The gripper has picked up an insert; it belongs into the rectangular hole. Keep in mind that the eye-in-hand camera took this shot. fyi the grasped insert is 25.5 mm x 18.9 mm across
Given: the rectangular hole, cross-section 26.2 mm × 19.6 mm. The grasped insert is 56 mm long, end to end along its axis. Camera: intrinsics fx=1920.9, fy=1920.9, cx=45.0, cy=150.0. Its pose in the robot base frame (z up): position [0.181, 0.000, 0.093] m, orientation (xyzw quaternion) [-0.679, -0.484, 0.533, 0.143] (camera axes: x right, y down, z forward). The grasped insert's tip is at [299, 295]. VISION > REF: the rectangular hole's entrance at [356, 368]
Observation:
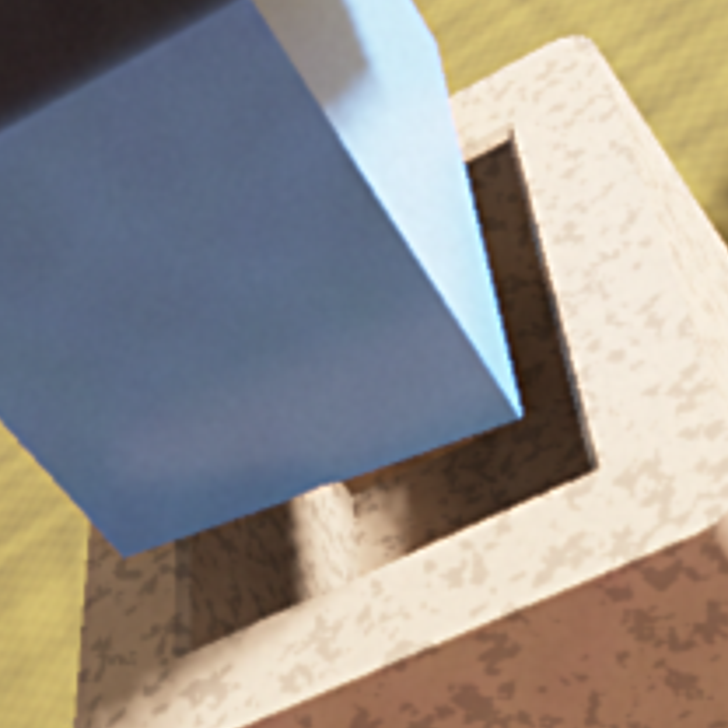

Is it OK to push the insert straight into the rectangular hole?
No. Tilt the insert's upper end 10.6° away from the camera, pivoting on its tip. Move the insert 2 mm towards the camera. Then guide it straight in.

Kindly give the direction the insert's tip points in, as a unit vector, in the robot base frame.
[-0.17, -0.09, -0.98]

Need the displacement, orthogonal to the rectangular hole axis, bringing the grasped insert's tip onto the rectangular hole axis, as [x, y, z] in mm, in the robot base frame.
[2.3, 0.7, 0.0]

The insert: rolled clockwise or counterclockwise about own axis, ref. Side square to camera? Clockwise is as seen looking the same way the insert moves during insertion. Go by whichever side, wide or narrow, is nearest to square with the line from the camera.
Clockwise
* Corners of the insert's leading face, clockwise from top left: [140, 198], [427, 76], [504, 421], [153, 545]
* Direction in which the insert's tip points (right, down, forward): [0.51, 0.66, 0.55]
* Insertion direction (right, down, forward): [0.59, 0.71, 0.39]
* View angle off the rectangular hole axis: 56.3°
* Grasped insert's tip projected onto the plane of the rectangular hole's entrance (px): [339, 346]
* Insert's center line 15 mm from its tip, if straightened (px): [123, 70]
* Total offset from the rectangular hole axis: 2 mm
